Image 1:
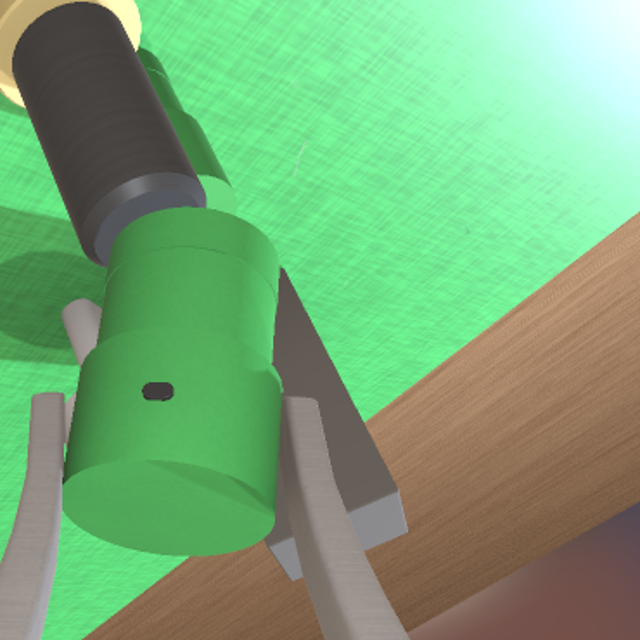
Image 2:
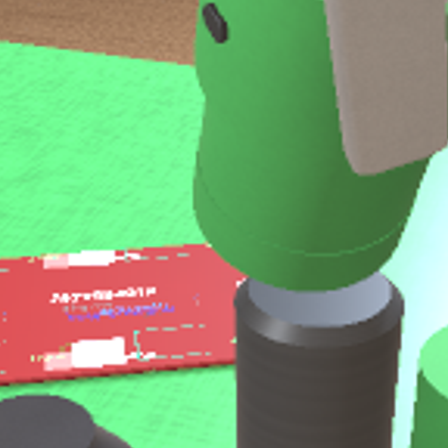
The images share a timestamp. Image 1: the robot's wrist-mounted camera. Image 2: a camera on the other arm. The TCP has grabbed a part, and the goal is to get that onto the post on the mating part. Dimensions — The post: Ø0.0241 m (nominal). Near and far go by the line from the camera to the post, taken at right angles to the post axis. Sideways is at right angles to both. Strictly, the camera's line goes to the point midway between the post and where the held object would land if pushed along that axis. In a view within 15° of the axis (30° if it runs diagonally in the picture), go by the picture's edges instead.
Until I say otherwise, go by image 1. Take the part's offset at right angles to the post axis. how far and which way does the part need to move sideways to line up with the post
4.8 mm left
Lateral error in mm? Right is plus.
4.8 mm
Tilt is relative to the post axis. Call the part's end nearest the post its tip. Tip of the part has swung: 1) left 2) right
2
